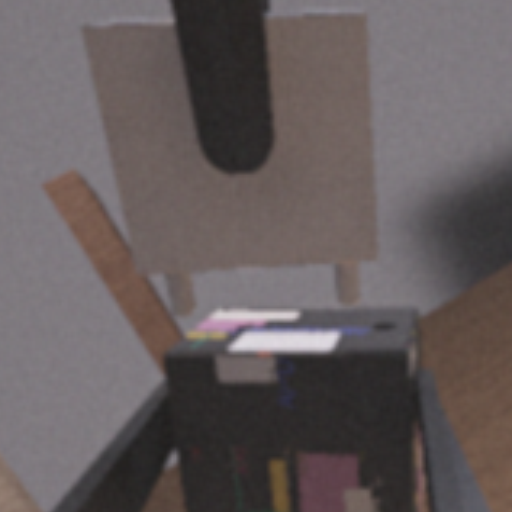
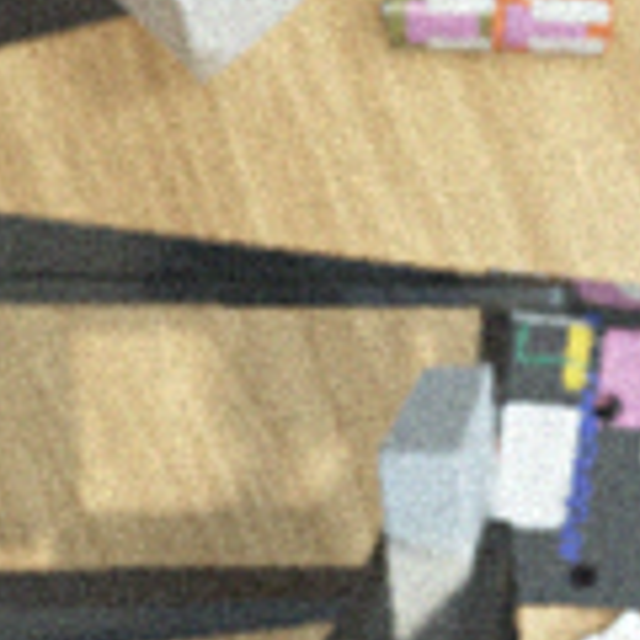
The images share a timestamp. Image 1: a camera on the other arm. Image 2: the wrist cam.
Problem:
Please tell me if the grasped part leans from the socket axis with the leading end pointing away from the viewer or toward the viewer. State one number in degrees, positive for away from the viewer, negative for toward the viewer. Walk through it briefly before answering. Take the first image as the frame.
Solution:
If it were straight, the grasped part would be seen about 77° from end-on
It's seen about 68° from end-on
Its back end leans 77 - 68 = 9° toward the viewer, so its leading end points away from the viewer
Final answer: +9

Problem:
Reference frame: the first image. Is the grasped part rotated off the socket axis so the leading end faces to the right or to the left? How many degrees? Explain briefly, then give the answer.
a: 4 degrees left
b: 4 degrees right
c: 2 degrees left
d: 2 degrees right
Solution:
Leading end at (267, 307)
20 mm back along its center line: (254, 208)
If it were straight, that would be at (257, 205)
The difference has a component of 3.3 px to the left
At about 5.35 px/mm, that's 3.3 / 5.35 = 0.6 mm
Its back end leans asin(0.6 / 20) = 2° that way, so its leading end points to the right
Final answer: d

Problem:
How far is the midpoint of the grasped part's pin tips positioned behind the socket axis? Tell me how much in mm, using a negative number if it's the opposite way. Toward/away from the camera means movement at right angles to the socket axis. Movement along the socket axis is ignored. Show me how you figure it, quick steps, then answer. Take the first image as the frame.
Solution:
The first image: leading end at (267, 307), socket at (315, 326)
The second image: leading end at (473, 482), socket at (594, 494)
Let g be the gap along the axis, d the offset away from the first image's camera, and s the offset to the right in the first image
s ≈ -9.9 mm
In the first image it looks 4.5 mm out along the axis: 0.97 g + 0.26 d + 0.01 s = 4.5
In the second image it looks -17.6 mm across the axis (right is positive): 0.96 d - 0.29 s = -17.6
Solving: g = 10.5 mm, d = -21.3 mm
Final answer: -21.3

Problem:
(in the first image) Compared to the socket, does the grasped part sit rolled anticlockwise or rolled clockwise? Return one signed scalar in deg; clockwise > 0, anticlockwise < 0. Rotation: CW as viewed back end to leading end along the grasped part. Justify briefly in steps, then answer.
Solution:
Across its leading end, its midline runs from (173, 313) to (361, 301)
Matched to the socket, that would run from (177, 307) to (360, 307)
So it's rolled about 10° anticlockwise
Final answer: -10
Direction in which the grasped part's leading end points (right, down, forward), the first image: [0.04, 0.87, 0.49]
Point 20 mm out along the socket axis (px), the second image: (614, 537)
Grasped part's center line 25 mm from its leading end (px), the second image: (457, 540)
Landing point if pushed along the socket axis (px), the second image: (469, 461)
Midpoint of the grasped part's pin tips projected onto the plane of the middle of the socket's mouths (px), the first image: (272, 356)

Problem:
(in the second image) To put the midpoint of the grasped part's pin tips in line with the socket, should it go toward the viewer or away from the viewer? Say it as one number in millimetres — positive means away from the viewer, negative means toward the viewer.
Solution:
+13.5
